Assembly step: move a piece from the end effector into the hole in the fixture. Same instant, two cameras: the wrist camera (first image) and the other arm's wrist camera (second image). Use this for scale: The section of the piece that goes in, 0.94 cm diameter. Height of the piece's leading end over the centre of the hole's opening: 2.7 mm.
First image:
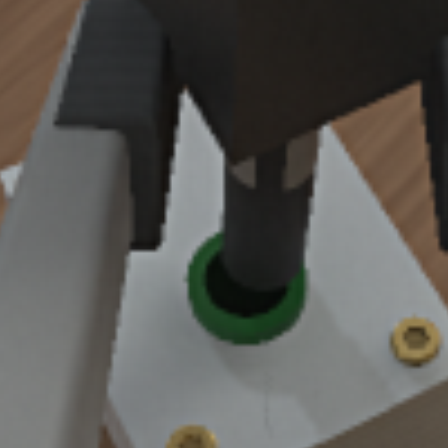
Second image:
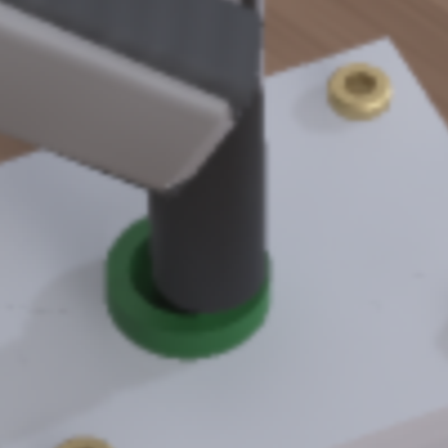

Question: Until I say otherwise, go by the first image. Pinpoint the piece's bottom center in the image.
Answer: (263, 253)
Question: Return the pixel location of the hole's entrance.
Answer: (246, 278)
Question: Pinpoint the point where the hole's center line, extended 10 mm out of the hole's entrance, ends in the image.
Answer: (244, 238)
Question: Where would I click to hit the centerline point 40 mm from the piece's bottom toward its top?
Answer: (278, 64)
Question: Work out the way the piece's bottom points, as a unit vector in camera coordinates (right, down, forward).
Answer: [-0.04, 0.62, 0.78]
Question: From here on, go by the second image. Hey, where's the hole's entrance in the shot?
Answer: (188, 269)
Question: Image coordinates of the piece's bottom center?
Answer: (209, 266)
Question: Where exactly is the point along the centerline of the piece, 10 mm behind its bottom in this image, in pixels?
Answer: (206, 189)
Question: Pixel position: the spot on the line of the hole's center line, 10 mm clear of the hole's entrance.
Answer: (187, 188)
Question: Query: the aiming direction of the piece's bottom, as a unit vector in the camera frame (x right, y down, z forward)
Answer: [0.01, 0.56, 0.83]
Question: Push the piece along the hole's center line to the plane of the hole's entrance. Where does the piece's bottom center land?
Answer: (209, 288)
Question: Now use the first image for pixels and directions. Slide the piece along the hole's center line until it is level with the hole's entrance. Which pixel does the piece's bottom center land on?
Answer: (263, 263)
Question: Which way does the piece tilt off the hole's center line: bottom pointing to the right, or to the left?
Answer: left
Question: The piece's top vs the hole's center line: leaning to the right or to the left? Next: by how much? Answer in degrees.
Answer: right, 3 deg
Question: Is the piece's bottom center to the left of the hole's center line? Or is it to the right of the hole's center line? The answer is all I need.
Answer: right
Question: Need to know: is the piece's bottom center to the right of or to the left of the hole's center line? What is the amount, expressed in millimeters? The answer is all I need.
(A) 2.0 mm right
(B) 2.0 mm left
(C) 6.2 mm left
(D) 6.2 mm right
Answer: A
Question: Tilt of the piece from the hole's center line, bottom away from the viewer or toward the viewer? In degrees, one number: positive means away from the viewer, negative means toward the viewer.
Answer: 1
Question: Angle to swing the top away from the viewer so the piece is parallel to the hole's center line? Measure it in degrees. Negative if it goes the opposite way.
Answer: 1
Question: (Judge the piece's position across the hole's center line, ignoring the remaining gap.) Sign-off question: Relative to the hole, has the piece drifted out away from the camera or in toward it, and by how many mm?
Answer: Out away from the camera, 1.8 mm
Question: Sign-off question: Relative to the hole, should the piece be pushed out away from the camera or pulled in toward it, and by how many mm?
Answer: In toward the camera, 1.8 mm
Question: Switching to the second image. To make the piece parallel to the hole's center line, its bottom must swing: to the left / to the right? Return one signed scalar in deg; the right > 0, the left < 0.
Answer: -1
